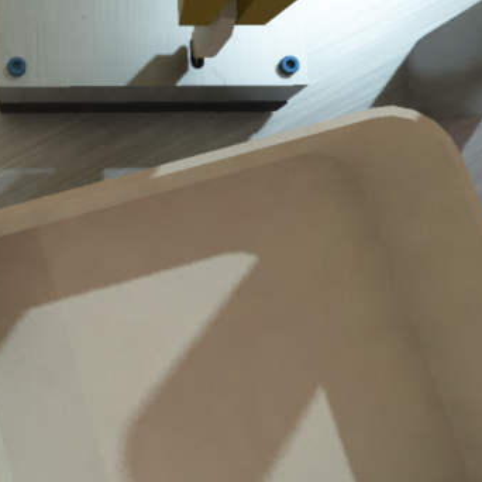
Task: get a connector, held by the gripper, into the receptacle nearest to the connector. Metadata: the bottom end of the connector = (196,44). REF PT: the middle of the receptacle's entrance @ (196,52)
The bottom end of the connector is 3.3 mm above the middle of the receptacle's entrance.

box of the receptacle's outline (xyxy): [190, 37, 203, 67]
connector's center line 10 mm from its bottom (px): (207,28)
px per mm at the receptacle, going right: 3.5
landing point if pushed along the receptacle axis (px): (193,49)
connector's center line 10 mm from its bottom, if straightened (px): (207,28)
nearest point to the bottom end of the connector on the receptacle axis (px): (200,47)

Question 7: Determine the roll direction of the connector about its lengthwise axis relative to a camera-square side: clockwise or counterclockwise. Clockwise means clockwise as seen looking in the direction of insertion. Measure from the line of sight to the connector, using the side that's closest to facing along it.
counterclockwise

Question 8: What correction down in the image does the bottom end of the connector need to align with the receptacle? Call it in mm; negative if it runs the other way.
0.9

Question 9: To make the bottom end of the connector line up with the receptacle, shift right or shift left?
right

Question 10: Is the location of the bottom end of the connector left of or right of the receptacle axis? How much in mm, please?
left, 1.1 mm
